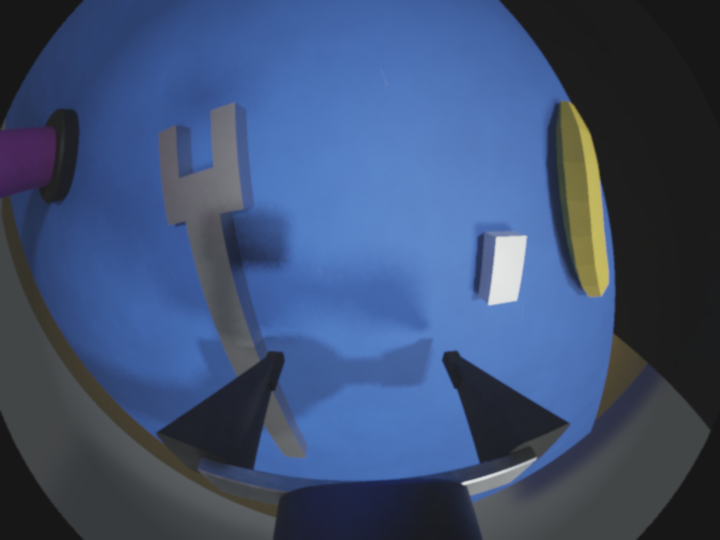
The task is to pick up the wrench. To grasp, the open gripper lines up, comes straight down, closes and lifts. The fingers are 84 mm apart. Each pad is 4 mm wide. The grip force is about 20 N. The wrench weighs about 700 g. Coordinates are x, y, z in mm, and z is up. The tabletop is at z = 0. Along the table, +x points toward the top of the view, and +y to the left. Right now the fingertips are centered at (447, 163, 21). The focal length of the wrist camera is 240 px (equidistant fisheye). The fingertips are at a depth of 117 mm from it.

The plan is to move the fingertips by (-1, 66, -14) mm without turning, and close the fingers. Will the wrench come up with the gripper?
Yes

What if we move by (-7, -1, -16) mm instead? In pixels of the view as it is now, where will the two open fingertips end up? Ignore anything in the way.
(294, 348) and (434, 347)

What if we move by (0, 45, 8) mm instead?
(206, 357) and (358, 371)

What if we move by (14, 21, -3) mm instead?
(244, 330) and (406, 335)

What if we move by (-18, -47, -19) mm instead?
(371, 359) and (490, 350)

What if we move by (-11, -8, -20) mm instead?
(307, 348) and (441, 347)
